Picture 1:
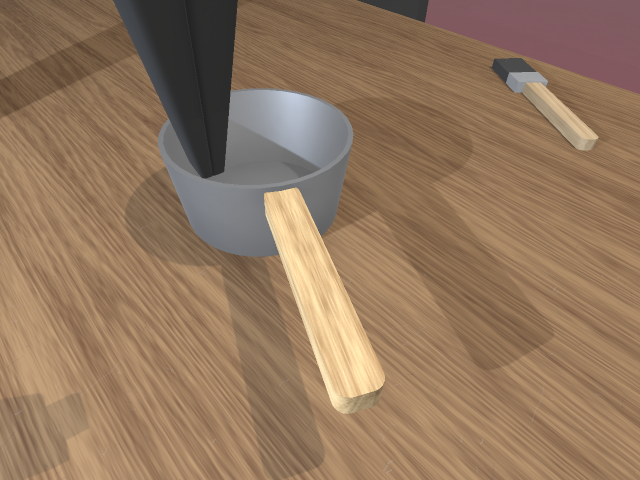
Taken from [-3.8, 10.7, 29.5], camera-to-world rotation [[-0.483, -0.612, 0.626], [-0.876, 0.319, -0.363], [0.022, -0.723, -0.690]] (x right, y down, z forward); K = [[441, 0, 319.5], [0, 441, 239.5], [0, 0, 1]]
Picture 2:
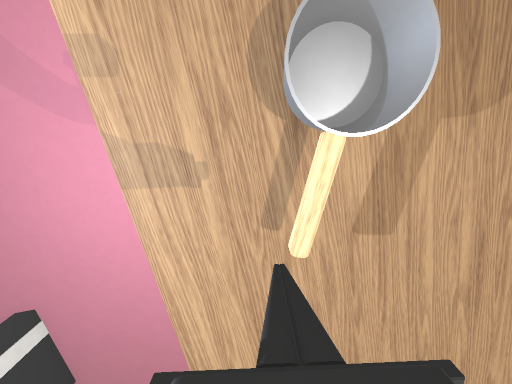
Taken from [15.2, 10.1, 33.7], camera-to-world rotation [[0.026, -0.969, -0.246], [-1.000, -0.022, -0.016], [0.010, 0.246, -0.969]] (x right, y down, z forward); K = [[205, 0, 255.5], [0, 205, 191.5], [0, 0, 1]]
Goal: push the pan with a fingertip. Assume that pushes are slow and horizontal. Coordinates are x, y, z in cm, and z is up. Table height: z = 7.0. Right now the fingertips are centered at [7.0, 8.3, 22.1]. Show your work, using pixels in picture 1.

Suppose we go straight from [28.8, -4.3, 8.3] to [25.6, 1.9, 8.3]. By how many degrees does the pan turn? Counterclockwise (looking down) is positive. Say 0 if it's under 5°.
Center of mass: [263, 183]
Path: [286, 137] to [236, 173]
Looking along the push, its line passes 4.0 cm right of the center of mass.
Pushing on the right turns it counterclockwise.
Answer: 30
